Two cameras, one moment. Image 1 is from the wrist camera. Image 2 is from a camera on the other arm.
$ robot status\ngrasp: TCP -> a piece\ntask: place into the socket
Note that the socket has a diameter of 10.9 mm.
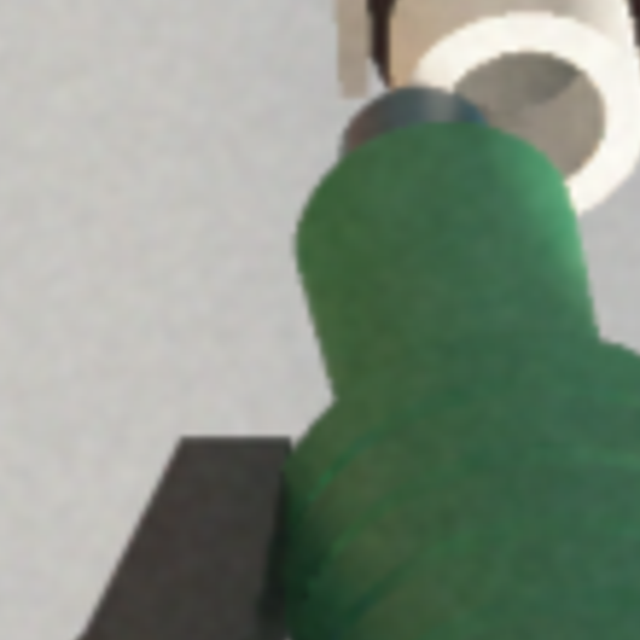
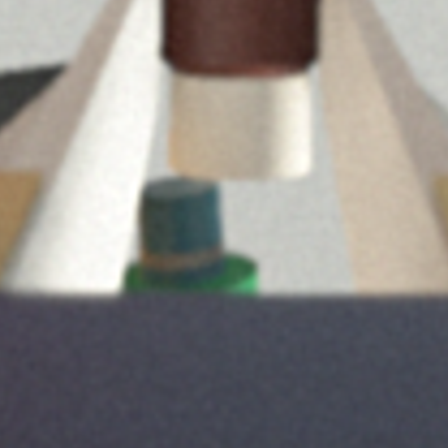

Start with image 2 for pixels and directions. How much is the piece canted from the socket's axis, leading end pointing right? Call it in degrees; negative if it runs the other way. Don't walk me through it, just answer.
-5
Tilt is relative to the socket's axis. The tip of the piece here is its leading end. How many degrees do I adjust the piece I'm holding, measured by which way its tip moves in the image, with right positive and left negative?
5°
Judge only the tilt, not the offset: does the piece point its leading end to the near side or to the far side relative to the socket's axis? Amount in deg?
Near side, 2°
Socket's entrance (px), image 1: (521, 123)
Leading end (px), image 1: (413, 147)
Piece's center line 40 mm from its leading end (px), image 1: (513, 566)
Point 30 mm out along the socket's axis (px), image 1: (561, 406)
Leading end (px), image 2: (177, 185)
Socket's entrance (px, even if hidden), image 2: (238, 166)
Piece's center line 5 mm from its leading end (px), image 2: (180, 228)
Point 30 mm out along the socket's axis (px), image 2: (235, 433)
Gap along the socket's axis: 2.2 mm
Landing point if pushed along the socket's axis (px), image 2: (177, 165)
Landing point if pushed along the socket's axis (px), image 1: (412, 128)
